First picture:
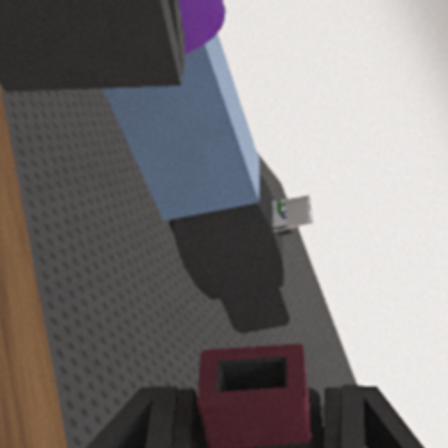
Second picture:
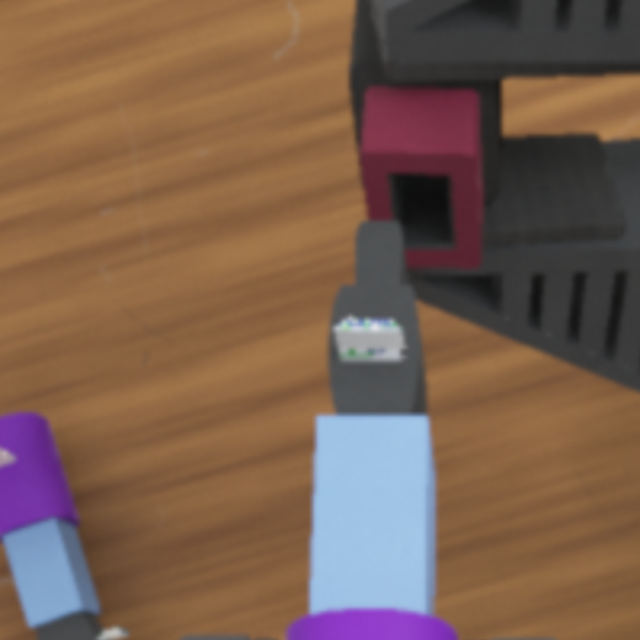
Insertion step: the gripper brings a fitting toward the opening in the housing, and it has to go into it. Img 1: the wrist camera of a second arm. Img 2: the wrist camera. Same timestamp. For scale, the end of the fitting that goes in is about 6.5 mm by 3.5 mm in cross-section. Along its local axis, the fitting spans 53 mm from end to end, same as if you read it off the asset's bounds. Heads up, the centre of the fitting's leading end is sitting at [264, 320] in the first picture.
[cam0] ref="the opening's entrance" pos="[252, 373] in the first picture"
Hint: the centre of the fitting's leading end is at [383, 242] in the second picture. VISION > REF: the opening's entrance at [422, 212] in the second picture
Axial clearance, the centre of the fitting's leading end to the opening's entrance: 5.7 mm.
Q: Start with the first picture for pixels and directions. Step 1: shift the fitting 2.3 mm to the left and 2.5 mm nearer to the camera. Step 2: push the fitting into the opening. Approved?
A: No. Tilt the fitting's back end 10 degrees to the right, pivoting on its tip. Then make that move, and push it straight in.
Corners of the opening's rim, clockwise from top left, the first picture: [220, 362], [283, 358], [284, 385], [219, 389]
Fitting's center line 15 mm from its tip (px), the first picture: [223, 215]
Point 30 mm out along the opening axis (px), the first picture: [213, 143]
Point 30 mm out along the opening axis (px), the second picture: [405, 503]
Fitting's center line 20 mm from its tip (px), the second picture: [378, 464]
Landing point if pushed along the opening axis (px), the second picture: [386, 192]
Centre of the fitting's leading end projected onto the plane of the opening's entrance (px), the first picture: [269, 356]
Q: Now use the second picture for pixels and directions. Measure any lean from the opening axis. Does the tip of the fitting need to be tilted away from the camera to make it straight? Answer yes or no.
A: yes
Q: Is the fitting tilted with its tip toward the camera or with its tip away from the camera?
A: It's tilted 10° with its tip toward the camera.
